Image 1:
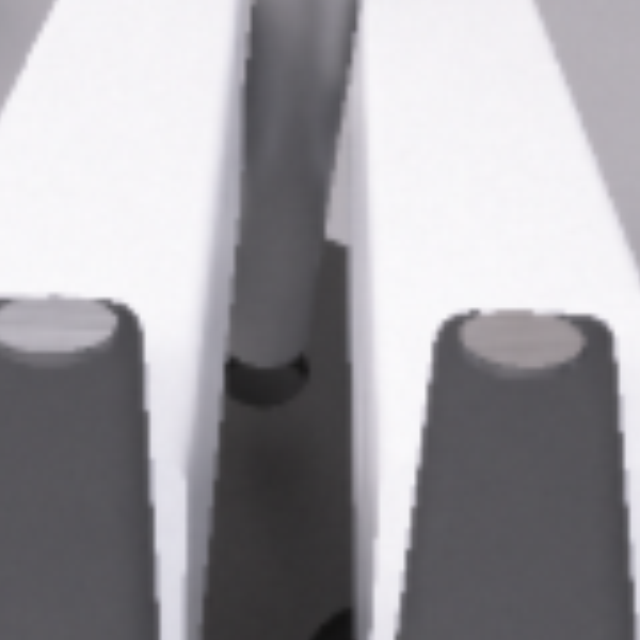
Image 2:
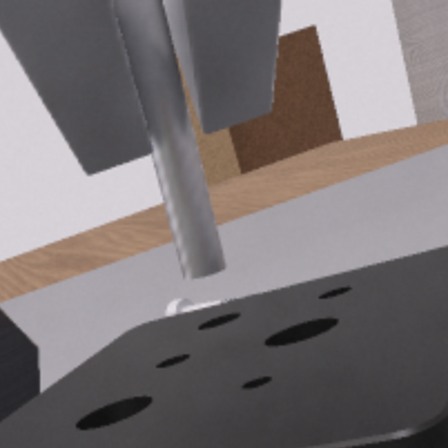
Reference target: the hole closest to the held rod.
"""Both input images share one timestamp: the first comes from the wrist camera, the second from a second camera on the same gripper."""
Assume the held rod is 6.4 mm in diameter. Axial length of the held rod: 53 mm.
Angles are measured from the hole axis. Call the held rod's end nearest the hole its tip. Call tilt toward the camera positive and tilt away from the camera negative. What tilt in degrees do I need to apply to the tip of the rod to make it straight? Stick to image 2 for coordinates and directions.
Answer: +2°
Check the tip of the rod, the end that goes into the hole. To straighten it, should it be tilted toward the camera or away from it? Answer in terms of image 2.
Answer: Toward the camera
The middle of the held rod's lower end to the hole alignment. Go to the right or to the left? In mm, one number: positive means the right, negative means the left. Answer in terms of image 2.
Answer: -0.2
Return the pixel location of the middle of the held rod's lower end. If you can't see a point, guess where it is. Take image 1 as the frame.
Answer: [264, 330]
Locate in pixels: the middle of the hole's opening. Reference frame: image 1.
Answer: [262, 370]
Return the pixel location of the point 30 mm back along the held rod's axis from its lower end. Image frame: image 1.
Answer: [301, 41]
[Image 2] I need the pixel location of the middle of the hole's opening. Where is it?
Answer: [219, 321]
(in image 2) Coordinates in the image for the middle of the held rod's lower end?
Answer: [205, 272]
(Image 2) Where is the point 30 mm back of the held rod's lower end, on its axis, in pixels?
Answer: [147, 42]
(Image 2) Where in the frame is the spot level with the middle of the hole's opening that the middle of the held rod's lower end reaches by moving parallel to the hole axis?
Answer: [221, 323]
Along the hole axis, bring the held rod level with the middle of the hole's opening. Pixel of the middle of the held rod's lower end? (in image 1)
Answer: [262, 393]
